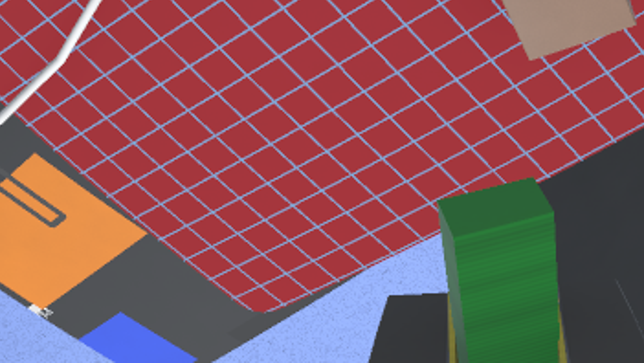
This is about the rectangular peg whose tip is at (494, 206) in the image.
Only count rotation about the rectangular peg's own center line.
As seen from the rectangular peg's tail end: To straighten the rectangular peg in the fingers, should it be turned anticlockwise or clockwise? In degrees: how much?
anticlockwise, 15°

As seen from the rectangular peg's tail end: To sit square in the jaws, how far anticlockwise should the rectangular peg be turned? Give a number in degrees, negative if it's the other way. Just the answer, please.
+15

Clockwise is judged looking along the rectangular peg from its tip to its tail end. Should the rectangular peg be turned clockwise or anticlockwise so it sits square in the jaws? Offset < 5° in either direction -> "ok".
clockwise

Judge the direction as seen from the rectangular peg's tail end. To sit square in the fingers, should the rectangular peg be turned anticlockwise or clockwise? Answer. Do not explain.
anticlockwise
